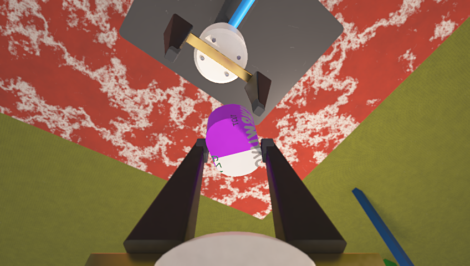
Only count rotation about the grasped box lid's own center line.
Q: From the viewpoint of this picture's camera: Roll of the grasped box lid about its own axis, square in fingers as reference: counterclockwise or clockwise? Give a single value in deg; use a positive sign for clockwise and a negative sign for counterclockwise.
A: -15
